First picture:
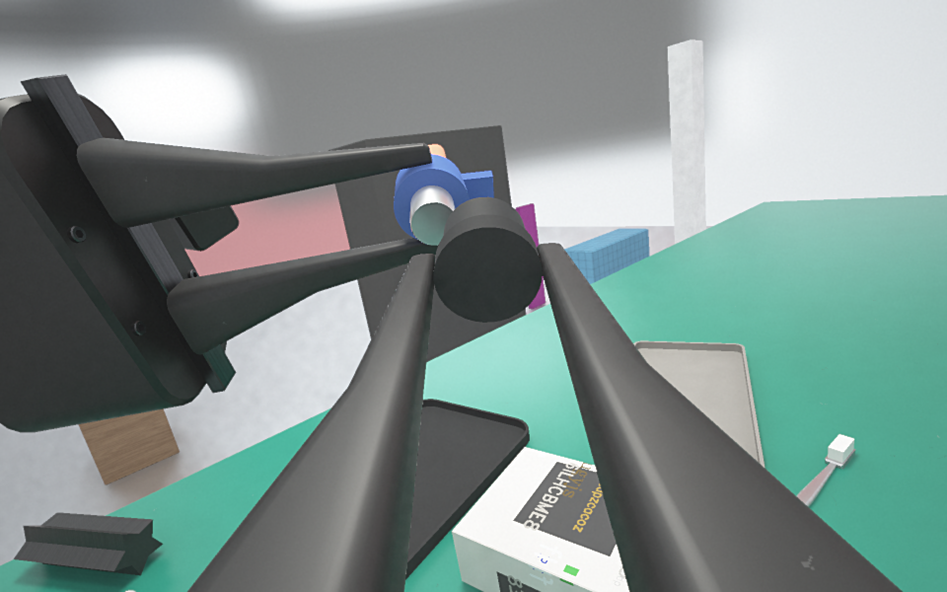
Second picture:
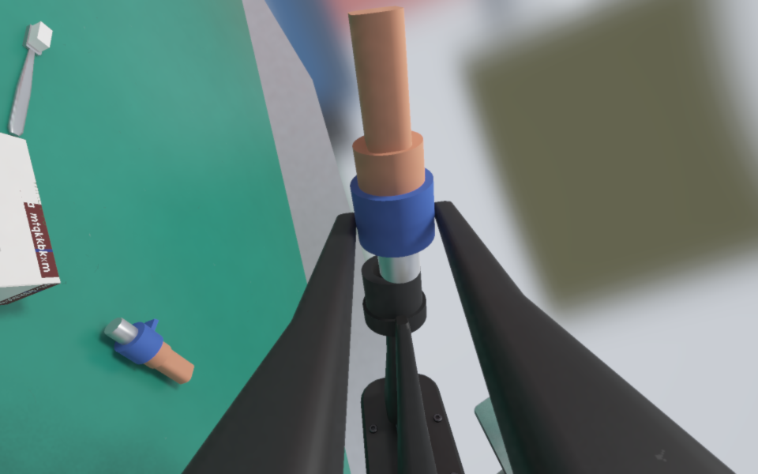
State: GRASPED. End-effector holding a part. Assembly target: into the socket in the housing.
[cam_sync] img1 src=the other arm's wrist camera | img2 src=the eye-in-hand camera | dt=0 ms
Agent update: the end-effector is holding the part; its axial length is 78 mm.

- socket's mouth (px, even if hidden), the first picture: [484, 236]
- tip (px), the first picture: [434, 224]
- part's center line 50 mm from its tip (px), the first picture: [428, 177]
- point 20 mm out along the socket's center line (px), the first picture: [482, 210]
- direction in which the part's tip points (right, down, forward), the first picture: [0.12, 0.50, -0.86]
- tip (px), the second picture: [400, 270]
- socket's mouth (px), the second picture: [390, 267]
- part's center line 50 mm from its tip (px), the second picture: [386, 129]
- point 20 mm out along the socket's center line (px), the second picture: [386, 221]
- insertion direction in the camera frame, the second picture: [0.10, 0.88, 0.47]
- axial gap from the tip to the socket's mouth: 7.5 mm
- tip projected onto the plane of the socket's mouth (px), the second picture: [401, 287]
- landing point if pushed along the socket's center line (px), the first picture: [432, 234]
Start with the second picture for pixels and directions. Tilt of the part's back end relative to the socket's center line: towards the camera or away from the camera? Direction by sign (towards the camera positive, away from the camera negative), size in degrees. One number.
6
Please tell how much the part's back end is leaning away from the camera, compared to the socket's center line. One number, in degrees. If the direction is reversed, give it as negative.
-6
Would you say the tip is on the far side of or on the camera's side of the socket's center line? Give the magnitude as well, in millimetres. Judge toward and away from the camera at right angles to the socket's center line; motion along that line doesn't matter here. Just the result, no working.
camera's side, 14.3 mm
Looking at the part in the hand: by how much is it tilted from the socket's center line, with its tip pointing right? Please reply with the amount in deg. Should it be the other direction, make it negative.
1
